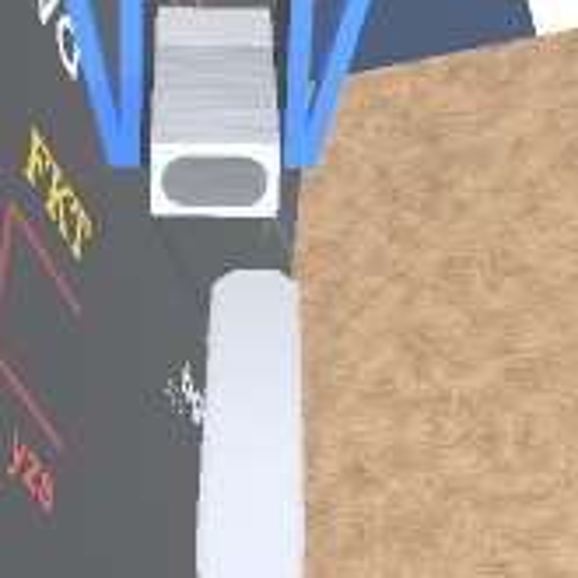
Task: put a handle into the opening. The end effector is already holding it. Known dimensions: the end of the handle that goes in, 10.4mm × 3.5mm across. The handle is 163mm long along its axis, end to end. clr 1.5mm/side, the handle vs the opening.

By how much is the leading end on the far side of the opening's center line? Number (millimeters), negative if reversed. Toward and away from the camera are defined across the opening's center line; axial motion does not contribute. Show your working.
Leading end at (256, 278), opening at (214, 181)
Gap along the axis ≈ 19.4 mm
Pushed straight in, it lands at (252, 211)
Its miss has a component of 31.4 px further from the camera
Scale that way ≈ 7.63 px/mm
Offset = 31.4 / 7.63 = 4.1 mm
So: 4.1
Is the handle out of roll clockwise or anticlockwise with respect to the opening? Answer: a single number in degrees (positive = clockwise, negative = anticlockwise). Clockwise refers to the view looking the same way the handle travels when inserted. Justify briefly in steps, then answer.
Across its leading end, its midline runs from (230, 277) to (282, 278)
Matched to the opening, that would run from (230, 277) to (282, 278)
So it's rolled about 0°
So: 0
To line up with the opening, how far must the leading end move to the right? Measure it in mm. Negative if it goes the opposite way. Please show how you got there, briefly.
Leading end at (256, 278), opening at (214, 181)
Gap along the axis ≈ 19.4 mm
Pushed straight in, it lands at (252, 211)
Its miss has a component of 37.1 px to the right
Scale that way ≈ 7.89 px/mm
Offset = 37.1 / 7.89 = 4.7 mm
So: -4.7
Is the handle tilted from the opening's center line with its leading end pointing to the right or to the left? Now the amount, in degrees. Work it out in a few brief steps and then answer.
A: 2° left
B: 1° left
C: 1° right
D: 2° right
Leading end at (256, 278)
50 mm back along its center line: (251, 485)
If it were straight, that would be at (266, 496)
The difference has a component of 14.9 px to the left
At about 9.95 px/mm, that's 14.9 / 9.95 = 1.5 mm
Its rear end leans asin(1.5 / 50) = 2° that way, so its leading end points to the right
So: D
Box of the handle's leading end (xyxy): [230, 269, 282, 286]
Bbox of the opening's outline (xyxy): [161, 155, 267, 207]
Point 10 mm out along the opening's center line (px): (215, 214)
